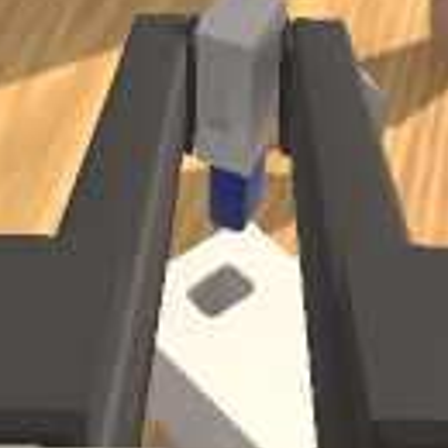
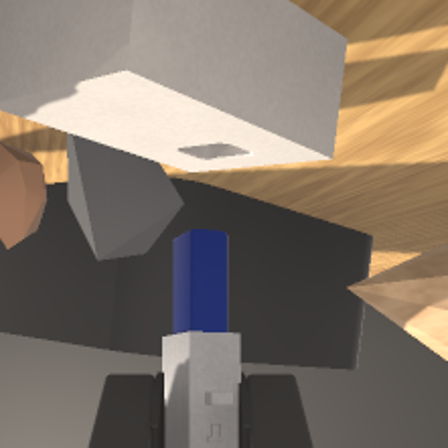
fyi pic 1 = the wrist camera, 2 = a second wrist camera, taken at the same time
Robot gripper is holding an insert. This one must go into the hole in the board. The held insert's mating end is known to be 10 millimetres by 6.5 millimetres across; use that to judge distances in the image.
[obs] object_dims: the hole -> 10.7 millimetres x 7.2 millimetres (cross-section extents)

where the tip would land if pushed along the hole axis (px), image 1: (226, 256)
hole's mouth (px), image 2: (214, 152)
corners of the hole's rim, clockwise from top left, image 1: (180, 291), (228, 261), (258, 288), (210, 319)
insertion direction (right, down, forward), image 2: [0.11, -0.99, -0.07]
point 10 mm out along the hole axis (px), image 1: (227, 248)
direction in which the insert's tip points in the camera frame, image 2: [0.00, -1.00, 0.02]
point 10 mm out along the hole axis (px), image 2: (207, 217)
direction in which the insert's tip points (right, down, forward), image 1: [-0.02, 0.73, 0.69]
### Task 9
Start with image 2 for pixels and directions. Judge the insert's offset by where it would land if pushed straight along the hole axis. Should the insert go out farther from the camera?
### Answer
No
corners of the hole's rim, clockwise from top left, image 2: (174, 149), (224, 142), (256, 154), (205, 160)
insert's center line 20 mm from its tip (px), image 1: (238, 123)
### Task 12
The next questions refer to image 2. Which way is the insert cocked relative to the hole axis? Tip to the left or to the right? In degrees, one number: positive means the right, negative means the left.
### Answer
-6
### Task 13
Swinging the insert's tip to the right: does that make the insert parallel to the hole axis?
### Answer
yes
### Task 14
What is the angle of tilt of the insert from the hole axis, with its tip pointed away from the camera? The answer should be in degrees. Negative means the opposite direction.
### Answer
5
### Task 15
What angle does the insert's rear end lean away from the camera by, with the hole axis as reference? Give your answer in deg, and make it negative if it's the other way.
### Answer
-5
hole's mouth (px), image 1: (219, 290)
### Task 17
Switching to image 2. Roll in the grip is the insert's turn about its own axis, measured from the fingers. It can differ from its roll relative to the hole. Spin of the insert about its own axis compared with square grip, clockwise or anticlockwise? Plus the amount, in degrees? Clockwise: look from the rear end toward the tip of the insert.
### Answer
23° clockwise
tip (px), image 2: (199, 235)
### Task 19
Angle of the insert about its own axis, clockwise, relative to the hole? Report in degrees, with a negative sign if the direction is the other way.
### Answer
-24
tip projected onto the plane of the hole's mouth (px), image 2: (208, 162)
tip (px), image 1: (236, 207)
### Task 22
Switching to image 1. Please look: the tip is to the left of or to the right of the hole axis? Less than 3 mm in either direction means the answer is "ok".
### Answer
ok
